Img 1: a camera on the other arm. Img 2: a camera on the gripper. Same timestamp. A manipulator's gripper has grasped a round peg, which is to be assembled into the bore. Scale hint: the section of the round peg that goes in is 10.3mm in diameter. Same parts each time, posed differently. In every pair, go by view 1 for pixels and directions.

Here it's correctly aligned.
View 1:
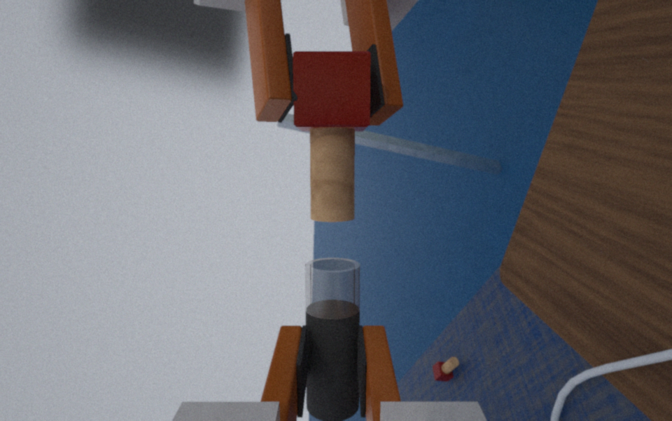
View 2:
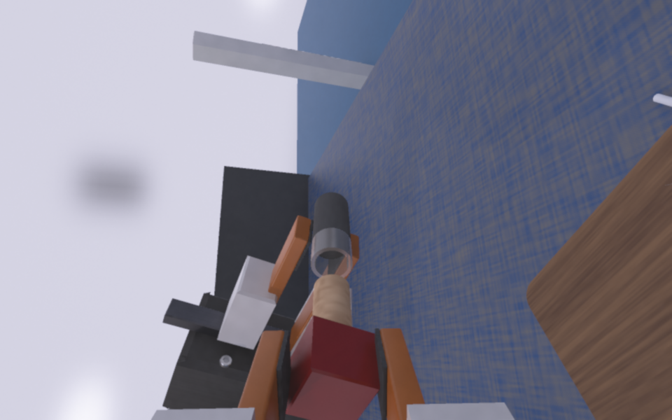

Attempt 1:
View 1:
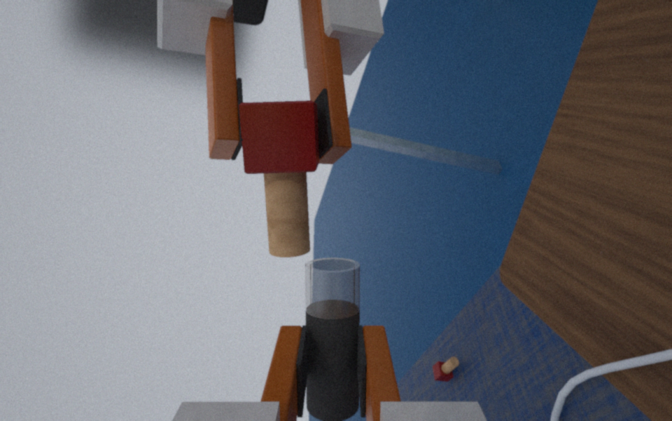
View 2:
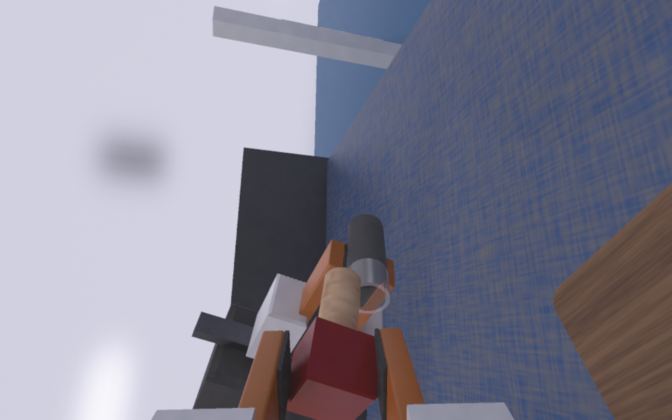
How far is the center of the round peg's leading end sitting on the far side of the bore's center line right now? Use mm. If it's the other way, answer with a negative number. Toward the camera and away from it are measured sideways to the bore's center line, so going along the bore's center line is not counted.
+6.2

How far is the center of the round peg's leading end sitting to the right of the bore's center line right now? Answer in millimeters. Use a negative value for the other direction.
-10.4

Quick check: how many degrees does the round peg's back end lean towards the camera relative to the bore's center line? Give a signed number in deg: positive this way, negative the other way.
+6
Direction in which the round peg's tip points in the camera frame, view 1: [0.03, 0.98, 0.22]

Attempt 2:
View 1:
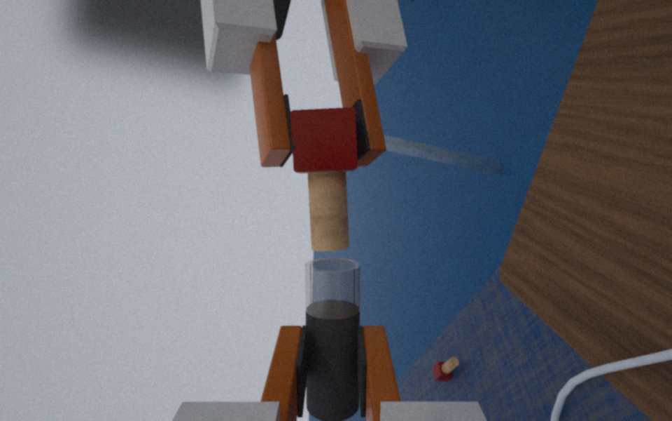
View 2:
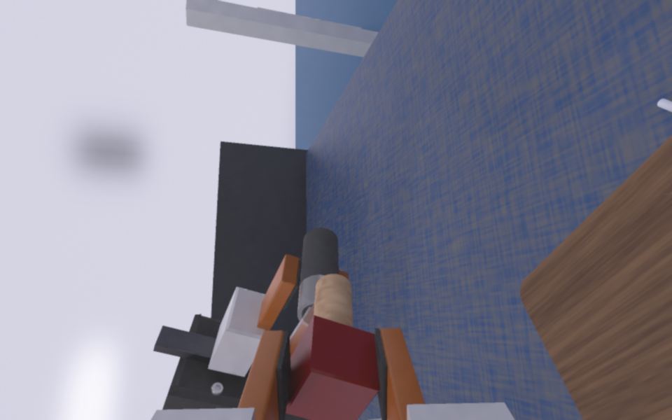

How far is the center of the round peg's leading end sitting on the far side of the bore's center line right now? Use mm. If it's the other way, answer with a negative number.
+13.6

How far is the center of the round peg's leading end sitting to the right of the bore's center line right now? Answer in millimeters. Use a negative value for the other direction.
-0.5

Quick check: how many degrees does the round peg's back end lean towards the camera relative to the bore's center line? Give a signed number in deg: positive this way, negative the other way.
-3
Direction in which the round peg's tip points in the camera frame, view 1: [0.05, 1.00, 0.06]

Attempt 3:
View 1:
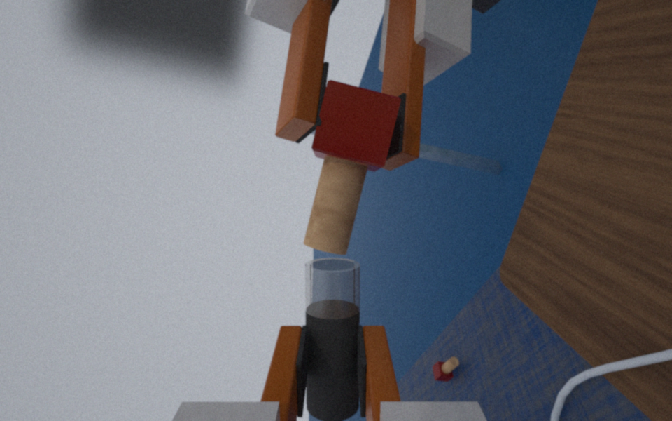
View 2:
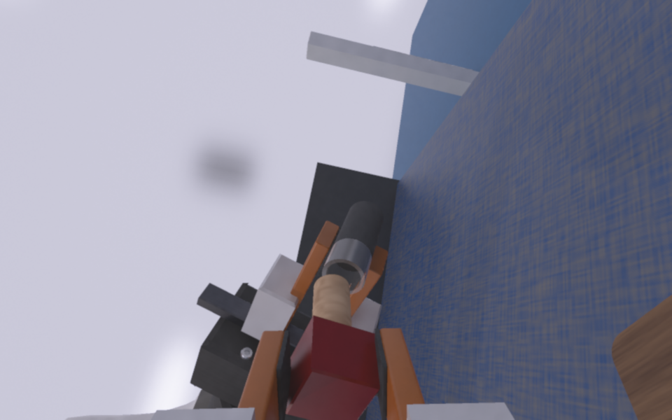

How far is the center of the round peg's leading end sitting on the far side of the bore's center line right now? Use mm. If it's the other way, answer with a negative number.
-2.0

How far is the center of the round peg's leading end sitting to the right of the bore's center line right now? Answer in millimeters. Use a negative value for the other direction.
-1.8

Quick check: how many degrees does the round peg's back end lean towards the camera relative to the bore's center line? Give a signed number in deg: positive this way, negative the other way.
-5
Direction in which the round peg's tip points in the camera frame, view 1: [-0.24, 0.97, 0.02]

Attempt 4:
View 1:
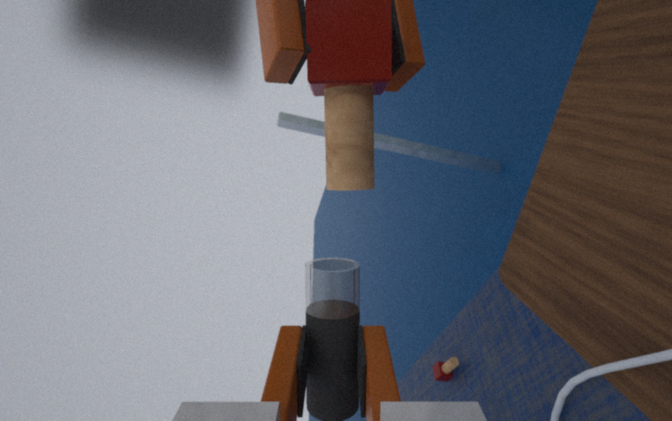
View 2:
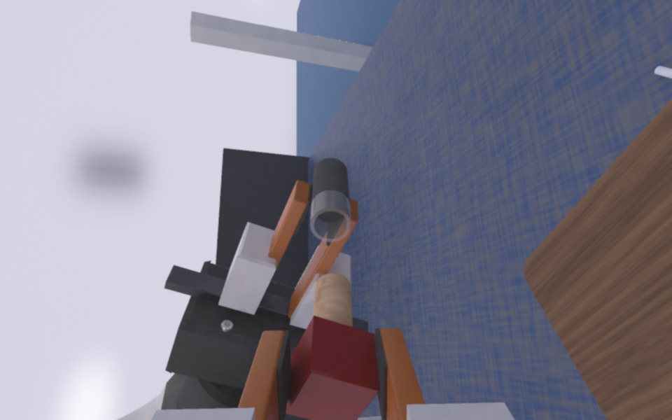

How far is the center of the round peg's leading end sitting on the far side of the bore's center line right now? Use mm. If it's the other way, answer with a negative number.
-7.7

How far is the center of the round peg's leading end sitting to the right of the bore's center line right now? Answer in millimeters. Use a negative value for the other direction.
+4.0

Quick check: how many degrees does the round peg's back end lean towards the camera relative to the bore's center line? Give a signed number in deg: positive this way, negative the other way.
-1
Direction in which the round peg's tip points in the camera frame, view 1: [0.02, 0.99, 0.11]

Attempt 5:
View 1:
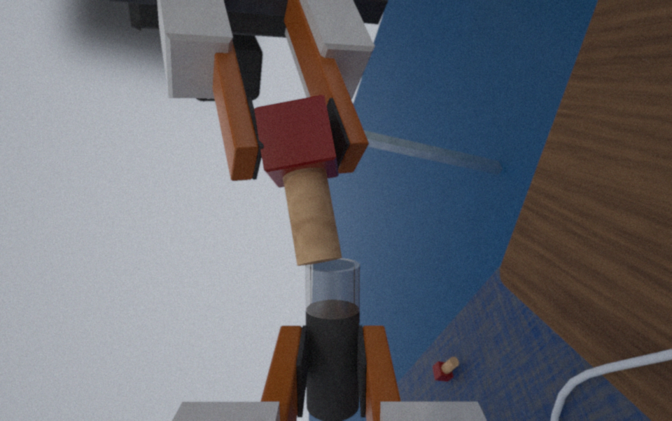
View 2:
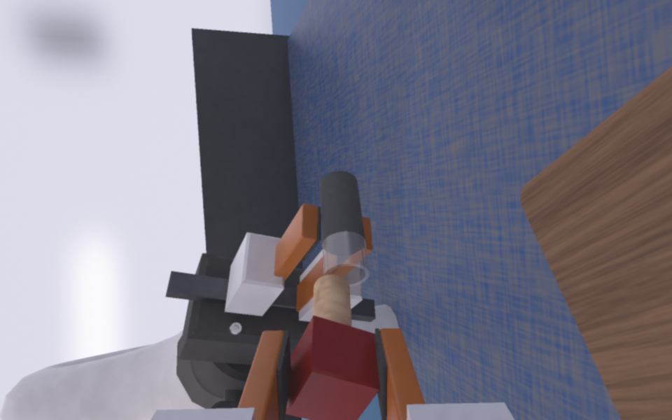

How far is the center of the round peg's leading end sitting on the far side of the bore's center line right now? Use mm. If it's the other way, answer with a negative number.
-4.7

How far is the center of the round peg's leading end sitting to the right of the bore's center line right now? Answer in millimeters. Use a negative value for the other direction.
-3.0

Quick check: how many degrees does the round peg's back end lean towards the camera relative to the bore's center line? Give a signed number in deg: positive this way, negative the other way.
-18
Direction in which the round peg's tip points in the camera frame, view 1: [0.18, 0.97, -0.18]
